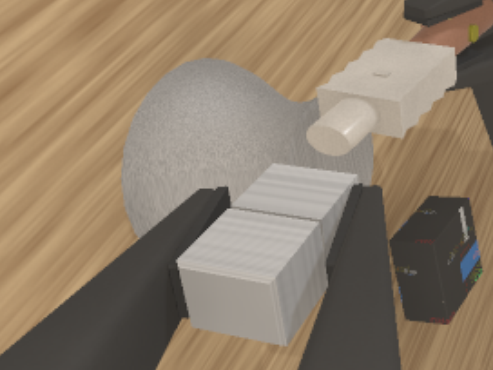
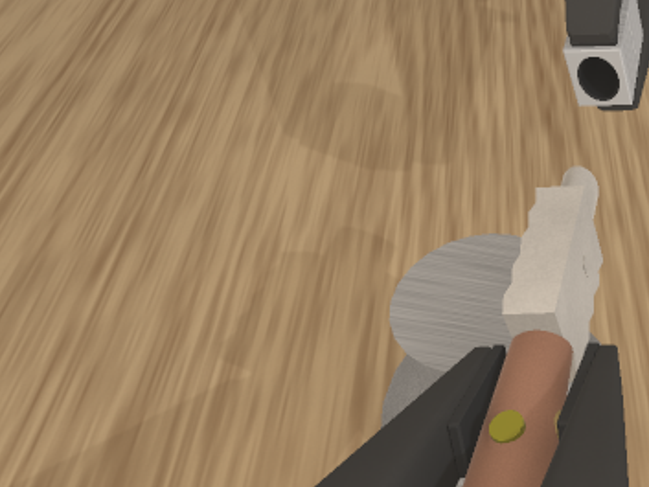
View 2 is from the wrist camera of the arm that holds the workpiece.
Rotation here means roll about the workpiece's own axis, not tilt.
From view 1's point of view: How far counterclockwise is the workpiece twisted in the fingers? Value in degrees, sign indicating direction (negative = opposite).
0
